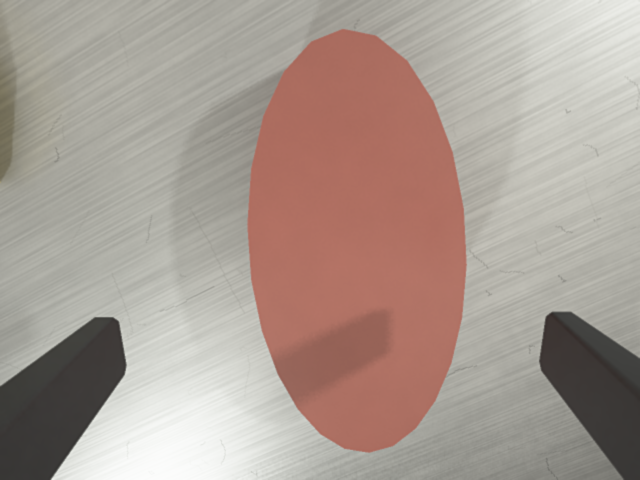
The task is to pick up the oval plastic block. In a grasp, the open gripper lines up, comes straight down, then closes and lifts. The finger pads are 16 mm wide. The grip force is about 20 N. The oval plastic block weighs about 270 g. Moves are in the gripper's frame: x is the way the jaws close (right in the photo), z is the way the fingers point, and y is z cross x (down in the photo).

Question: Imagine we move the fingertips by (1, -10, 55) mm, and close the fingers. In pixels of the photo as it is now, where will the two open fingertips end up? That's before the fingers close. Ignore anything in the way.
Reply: (189, 235) and (476, 230)

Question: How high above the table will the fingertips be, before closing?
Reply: 23 mm

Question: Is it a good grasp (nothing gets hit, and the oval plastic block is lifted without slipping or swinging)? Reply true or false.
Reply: true

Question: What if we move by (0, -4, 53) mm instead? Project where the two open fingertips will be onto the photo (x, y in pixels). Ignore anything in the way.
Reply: (186, 254) and (473, 250)

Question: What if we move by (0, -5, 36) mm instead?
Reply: (170, 268) and (490, 263)

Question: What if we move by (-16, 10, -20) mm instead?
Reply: (14, 439) and (500, 436)
